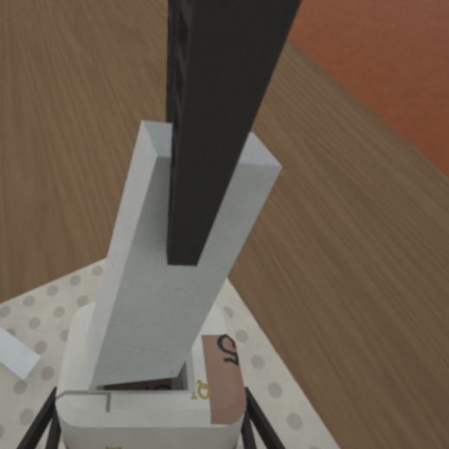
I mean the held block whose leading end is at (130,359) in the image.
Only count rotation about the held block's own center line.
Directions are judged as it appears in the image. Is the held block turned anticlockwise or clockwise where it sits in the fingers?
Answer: anticlockwise
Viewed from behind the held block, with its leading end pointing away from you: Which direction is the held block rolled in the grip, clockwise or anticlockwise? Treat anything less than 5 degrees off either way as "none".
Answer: anticlockwise
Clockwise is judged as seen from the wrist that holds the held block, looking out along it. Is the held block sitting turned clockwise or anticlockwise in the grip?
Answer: anticlockwise
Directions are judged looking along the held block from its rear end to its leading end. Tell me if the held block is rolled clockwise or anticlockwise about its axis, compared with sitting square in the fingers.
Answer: anticlockwise
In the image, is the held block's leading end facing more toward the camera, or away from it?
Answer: away
